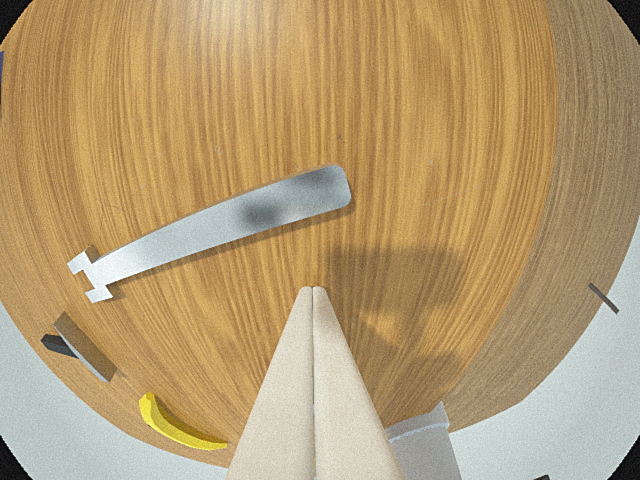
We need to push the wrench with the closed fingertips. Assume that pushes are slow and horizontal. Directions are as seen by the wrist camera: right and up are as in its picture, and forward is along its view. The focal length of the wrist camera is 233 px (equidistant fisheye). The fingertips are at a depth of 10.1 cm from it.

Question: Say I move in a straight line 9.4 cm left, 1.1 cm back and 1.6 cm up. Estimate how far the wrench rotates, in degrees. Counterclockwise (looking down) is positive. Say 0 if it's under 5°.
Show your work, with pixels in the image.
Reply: The push goes from (312, 290) to (128, 252).
In the image, it goes mostly left.
The center of mass is at (144, 251).
The push's line passes through the center of mass.
Pushing left, through the center of mass, slides it with almost no turn.
Answer: 0

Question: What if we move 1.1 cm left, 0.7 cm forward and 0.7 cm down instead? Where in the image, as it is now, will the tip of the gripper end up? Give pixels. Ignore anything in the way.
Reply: (290, 301)

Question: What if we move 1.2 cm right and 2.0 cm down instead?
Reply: (339, 332)

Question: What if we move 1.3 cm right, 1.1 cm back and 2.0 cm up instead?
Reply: (345, 246)
